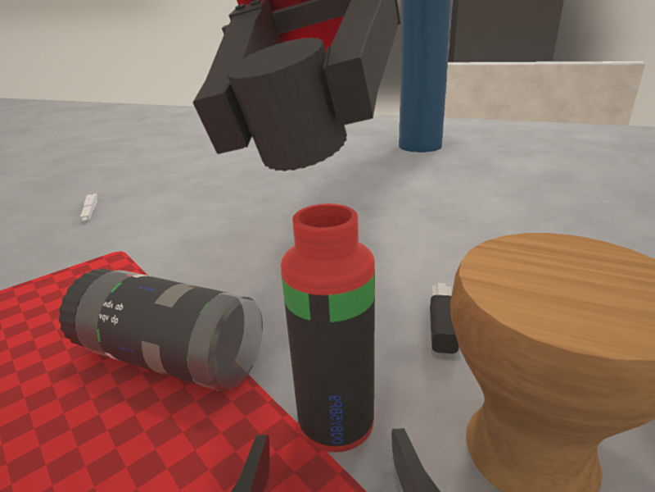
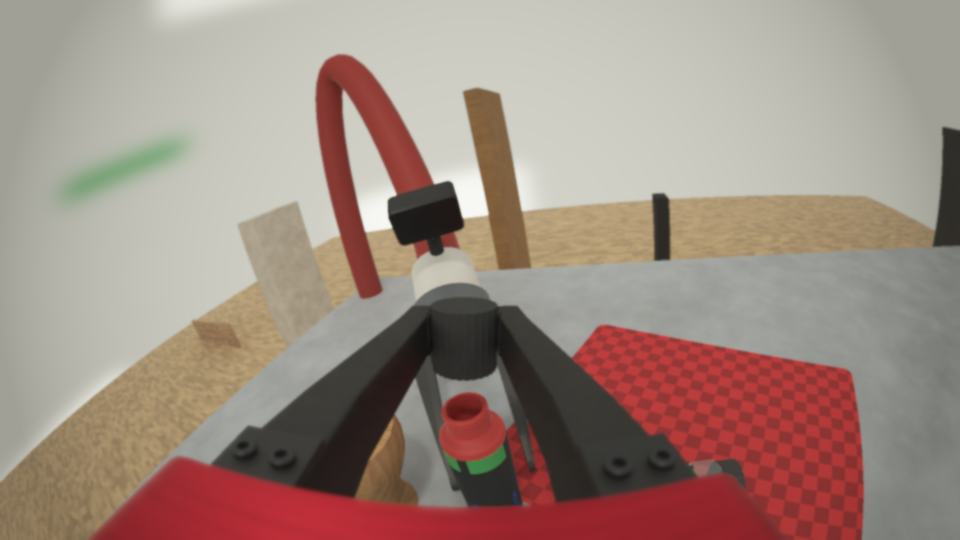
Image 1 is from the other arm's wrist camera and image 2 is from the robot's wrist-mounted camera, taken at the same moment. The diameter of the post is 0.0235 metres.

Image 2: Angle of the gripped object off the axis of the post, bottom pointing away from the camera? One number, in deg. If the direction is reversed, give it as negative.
-9.9
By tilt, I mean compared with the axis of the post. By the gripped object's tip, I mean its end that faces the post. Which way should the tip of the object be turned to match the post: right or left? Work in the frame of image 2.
Right
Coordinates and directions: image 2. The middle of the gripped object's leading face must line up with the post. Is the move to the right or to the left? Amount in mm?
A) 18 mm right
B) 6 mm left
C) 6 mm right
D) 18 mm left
B
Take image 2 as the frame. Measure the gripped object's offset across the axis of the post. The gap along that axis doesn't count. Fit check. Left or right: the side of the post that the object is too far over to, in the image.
Right
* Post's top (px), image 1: (325, 215)
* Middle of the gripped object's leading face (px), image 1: (304, 146)
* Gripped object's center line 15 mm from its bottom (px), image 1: (289, 103)
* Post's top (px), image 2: (464, 407)
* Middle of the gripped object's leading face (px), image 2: (464, 366)
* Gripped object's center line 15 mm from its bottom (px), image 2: (464, 335)
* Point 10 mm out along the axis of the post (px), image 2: (459, 392)
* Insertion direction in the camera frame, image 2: [0.20, 0.91, 0.37]
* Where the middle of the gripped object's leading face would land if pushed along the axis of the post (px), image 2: (475, 405)
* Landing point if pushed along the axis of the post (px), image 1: (309, 216)
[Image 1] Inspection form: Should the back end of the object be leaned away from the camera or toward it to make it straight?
The back end should be leaned 10.4° away from the camera.
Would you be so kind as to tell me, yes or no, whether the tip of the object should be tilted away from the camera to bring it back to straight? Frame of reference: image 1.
No
